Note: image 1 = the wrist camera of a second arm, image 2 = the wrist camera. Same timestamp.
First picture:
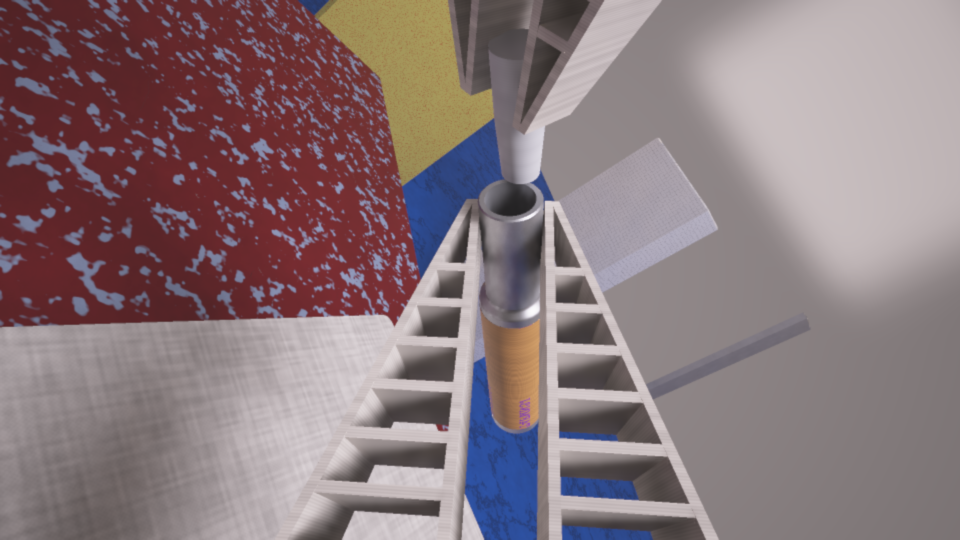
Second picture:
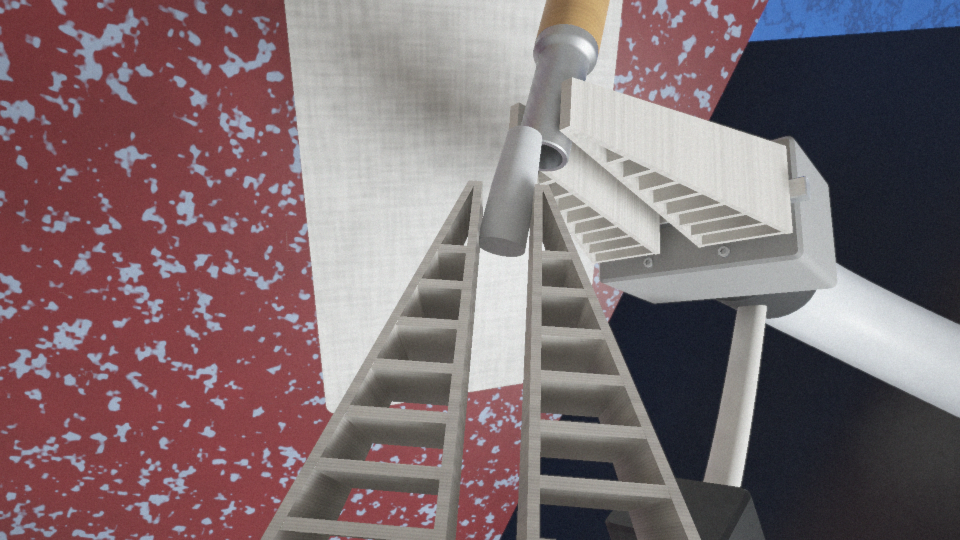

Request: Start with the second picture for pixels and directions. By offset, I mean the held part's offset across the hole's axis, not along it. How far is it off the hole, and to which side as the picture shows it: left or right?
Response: 6.4 mm to the left
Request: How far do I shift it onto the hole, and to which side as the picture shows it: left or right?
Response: 6.4 mm to the right
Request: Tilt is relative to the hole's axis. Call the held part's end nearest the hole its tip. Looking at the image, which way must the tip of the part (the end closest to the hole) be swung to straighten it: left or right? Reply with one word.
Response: right
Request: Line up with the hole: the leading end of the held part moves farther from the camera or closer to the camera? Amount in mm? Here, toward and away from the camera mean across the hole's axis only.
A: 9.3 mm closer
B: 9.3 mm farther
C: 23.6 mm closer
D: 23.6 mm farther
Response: B
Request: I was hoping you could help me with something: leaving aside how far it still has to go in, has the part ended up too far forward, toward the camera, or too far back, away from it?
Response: forward
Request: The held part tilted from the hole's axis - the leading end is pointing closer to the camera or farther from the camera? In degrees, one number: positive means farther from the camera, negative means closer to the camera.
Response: -2
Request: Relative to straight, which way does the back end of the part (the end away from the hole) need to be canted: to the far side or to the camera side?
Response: Camera side
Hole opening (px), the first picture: (510, 198)
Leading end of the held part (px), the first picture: (520, 171)
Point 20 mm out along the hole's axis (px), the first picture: (508, 133)
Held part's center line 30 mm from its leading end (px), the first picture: (519, 70)
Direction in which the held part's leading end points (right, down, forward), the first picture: [0.07, 0.63, 0.78]
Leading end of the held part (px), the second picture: (524, 136)
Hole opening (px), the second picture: (540, 156)
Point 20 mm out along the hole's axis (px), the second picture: (527, 212)
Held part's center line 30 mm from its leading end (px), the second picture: (505, 226)
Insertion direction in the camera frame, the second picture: [0.24, -0.91, 0.33]
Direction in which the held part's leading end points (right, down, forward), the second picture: [0.21, -0.93, 0.30]
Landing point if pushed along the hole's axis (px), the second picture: (524, 135)
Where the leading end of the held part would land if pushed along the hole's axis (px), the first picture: (520, 172)
